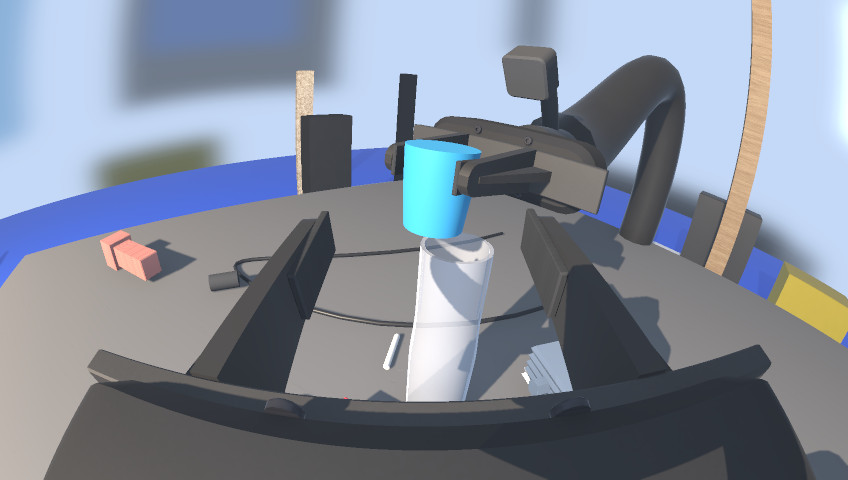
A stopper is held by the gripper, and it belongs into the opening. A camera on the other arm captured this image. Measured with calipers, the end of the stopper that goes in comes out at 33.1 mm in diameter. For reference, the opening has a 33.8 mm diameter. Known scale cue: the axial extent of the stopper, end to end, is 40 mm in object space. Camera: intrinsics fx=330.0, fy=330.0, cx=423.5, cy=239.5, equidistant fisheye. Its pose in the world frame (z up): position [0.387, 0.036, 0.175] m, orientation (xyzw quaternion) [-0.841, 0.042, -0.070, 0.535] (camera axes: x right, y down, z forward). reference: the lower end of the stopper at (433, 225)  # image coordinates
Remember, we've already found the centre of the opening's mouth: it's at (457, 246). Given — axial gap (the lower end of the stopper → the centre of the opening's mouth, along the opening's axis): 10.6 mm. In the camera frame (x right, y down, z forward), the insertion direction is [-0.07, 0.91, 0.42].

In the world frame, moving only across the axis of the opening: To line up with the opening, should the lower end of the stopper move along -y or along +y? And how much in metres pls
-y, 0.0009 m

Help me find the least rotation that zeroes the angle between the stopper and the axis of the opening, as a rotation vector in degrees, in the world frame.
[0, -2, 0]

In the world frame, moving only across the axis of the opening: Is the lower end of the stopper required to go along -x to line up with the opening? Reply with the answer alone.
no

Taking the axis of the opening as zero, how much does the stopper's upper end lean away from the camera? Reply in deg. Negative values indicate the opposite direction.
0

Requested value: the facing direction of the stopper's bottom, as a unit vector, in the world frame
[-0.04, 0.00, -1.00]

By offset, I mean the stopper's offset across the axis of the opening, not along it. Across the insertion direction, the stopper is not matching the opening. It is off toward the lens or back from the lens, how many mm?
Toward the lens, 2.5 mm.

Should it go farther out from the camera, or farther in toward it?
Farther out from the camera, 2.5 mm.

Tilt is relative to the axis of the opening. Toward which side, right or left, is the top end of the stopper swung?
right

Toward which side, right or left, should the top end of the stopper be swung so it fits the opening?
left

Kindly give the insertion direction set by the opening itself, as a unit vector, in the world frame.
[0.00, 0.00, -1.00]

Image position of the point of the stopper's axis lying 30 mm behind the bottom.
(440, 166)

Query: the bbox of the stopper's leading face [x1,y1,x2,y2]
[403, 215, 462, 238]

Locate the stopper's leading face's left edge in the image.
(403, 221)

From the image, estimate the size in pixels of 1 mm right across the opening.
2.0

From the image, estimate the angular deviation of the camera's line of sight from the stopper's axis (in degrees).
68°

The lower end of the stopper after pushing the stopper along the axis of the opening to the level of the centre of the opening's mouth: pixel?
(431, 245)
